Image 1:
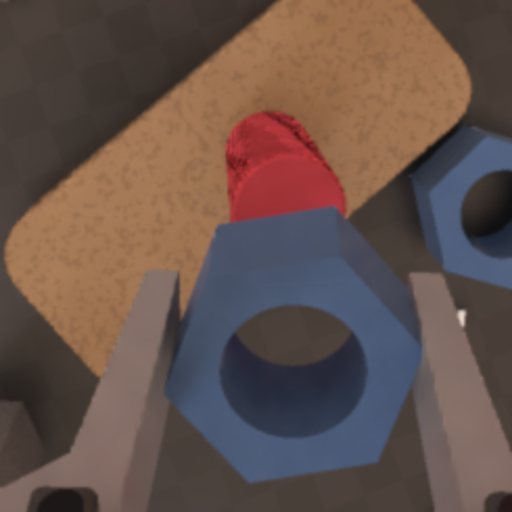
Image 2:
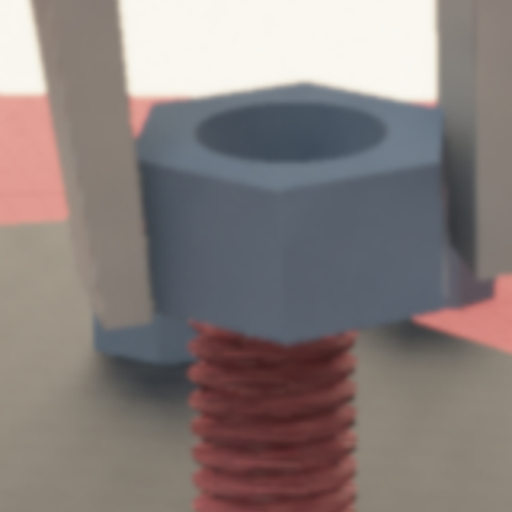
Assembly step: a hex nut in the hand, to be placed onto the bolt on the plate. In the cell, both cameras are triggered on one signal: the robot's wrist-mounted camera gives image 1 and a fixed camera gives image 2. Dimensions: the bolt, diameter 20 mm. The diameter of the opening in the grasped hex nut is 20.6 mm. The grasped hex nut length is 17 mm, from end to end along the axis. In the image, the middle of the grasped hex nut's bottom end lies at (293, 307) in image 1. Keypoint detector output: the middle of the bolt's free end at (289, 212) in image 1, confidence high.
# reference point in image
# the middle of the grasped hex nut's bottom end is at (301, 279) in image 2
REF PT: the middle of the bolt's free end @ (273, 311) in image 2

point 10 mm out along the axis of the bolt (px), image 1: (296, 229)
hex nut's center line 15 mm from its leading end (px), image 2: (293, 149)
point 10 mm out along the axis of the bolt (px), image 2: (272, 225)
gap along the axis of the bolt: 6.4 mm
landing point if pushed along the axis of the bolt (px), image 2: (302, 336)
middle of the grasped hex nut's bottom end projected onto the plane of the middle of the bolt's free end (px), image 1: (289, 292)
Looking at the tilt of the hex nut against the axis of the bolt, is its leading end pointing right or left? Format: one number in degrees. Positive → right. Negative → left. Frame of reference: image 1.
+8
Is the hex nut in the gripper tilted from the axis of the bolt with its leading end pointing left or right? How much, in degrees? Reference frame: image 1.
right, 8°
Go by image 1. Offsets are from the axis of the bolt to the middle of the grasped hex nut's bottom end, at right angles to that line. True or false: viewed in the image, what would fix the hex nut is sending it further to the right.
True
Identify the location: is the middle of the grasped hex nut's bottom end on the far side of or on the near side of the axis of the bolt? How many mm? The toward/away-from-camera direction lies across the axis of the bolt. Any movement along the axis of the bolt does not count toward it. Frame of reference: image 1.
far side, 12.8 mm
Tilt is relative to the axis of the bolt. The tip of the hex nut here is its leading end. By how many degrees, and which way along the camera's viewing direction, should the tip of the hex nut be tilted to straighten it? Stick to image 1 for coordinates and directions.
7° away from the camera
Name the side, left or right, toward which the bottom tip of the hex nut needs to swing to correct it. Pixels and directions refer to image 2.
left
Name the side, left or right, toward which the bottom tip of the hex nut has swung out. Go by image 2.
right
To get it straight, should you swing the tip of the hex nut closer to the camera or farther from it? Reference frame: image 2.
closer
